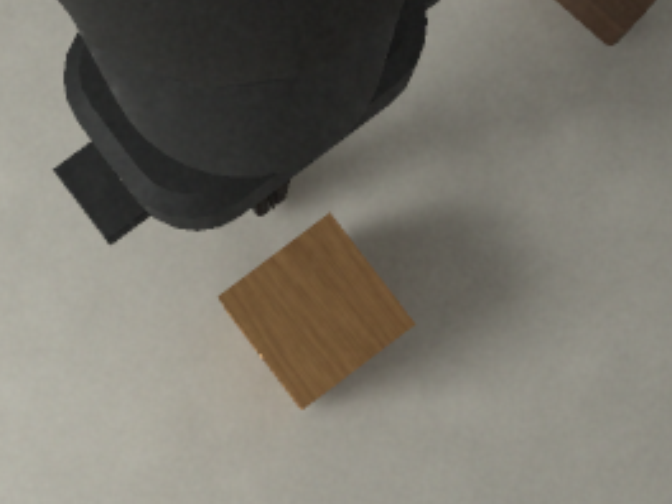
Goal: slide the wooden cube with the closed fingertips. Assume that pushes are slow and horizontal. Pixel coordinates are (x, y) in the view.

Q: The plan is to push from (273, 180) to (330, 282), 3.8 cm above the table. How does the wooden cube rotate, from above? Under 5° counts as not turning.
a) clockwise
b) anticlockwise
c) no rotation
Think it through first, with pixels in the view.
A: In the view, it goes mostly down.
The center of mass is at (314, 317). Projected to the push's height, it's at (315, 313).
The push's line passes right of the center of mass.
Pushing down, right of the center of mass, turns it clockwise.
Answer: a
